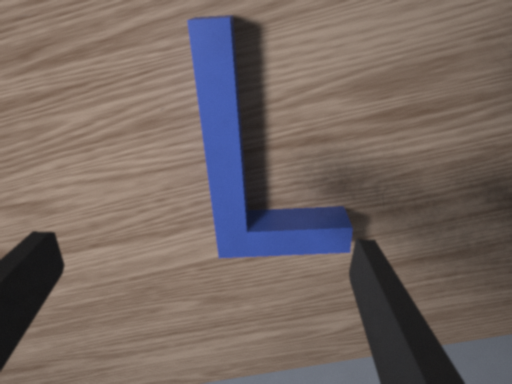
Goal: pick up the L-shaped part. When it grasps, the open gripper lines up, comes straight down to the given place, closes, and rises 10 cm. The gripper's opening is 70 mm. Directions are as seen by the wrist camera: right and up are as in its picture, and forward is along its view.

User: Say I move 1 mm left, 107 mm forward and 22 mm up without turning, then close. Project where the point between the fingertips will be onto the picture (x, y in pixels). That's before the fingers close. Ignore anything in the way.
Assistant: (232, 178)

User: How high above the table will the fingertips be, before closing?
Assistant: 15 mm

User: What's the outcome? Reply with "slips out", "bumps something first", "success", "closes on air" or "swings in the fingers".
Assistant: success

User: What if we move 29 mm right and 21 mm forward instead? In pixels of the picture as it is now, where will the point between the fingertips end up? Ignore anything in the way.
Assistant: (312, 240)

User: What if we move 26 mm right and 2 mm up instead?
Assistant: (315, 242)

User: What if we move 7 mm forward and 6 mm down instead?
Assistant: (210, 272)
